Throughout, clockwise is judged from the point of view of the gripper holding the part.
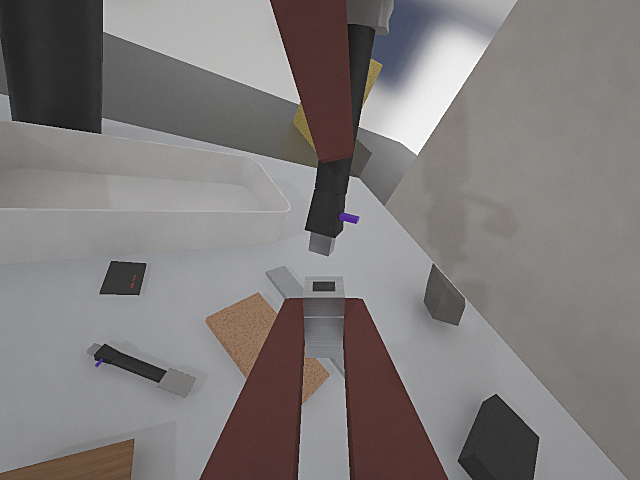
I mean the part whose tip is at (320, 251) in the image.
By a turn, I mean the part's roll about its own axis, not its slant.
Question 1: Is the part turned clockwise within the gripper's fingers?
Yes

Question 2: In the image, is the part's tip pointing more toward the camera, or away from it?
Away
